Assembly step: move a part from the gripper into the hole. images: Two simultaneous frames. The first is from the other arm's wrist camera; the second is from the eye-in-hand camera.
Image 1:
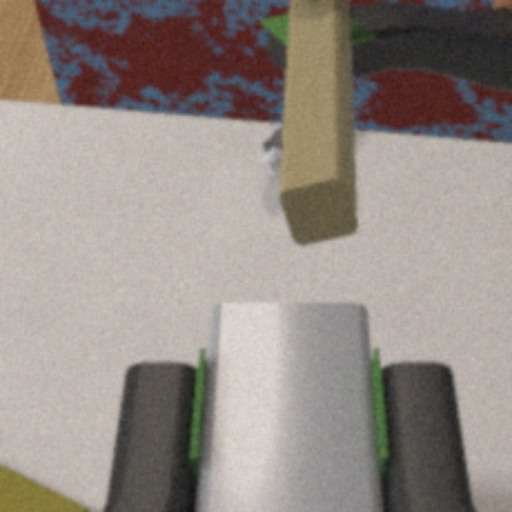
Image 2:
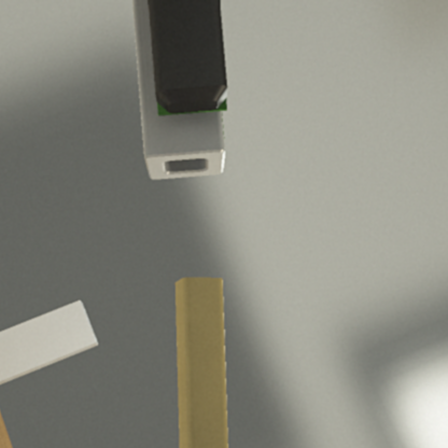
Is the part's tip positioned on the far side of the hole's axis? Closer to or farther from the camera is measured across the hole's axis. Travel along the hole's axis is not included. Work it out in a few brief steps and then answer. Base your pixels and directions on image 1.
Image 1: tip at (318, 212), hole at (289, 361)
Image 2: tip at (198, 280), hole at (185, 166)
Let g be the gap along the axis, d the offset away from image 1's camera, and s the offset to the right in image 1
s ≈ 3.7 mm
In image 1 it looks 17.5 mm out along the axis: 0.68 g - 0.74 d + 0.01 s = 17.5
In image 2 it looks 22.9 mm out along the axis: 0.96 g - 0.01 d - 0.29 s = 22.9
Solving: g = 25.0 mm, d = -0.7 mm
So: No
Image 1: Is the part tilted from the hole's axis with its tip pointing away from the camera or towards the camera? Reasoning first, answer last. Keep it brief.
Tip at (318, 212)
50 mm back along its center line: (320, 32)
If it were straight, that would be at (312, 17)
The difference has a component of 14.5 px away from the camera
At about 5.6 px/mm, that's 14.5 / 5.6 = 2.6 mm
Its rear end leans asin(2.6 / 50) = 3° that way, so its tip points towards the camera
So: Towards
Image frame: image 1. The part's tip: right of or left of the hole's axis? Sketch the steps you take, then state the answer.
Tip at (318, 212), hole at (289, 361)
Gap along the axis ≈ 25.1 mm
Pushed straight in, it lands at (323, 356)
Its miss has a component of 34.2 px right
Scale that way ≈ 9.37 px/mm
Offset = 34.2 / 9.37 = 3.6 mm
So: Right
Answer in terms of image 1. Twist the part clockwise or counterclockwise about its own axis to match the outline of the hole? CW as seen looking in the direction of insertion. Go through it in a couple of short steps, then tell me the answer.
Across its tip, its midline runs from (286, 220) to (351, 205)
Matched to the hole, that would run from (284, 212) to (353, 213)
So it's rolled about 16° clockwise
So: Counterclockwise
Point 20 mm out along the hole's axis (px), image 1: (289, 243)
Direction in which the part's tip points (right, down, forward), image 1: [-0.02, 0.38, -0.93]
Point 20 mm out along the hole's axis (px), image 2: (193, 259)
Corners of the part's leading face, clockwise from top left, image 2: (173, 283), (183, 277), (224, 277), (212, 284)
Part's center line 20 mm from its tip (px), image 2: (201, 378)
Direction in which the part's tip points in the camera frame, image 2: [-0.03, -1.00, 0.09]
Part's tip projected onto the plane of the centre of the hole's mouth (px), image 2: (188, 160)
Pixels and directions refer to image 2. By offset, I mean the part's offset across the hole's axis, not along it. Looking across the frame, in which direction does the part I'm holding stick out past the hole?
To the right.
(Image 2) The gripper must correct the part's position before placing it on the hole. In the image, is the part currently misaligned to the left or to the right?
To the right
